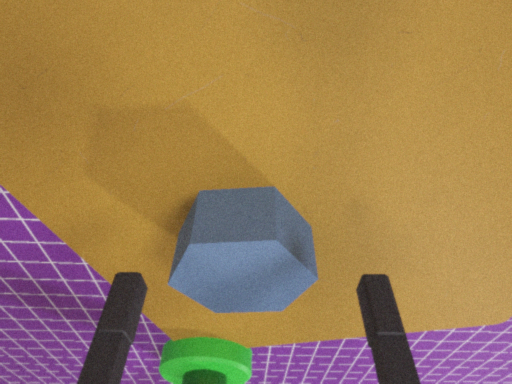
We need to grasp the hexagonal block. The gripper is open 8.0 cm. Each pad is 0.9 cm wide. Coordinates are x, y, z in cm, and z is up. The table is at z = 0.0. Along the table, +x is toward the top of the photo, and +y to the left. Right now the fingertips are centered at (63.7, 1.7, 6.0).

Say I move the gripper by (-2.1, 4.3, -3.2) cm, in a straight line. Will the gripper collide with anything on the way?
Yes

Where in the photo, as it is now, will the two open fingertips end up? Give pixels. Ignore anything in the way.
(82, 243) and (247, 244)

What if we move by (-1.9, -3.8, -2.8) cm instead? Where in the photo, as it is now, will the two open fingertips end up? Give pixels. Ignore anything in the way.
(248, 250) and (418, 251)
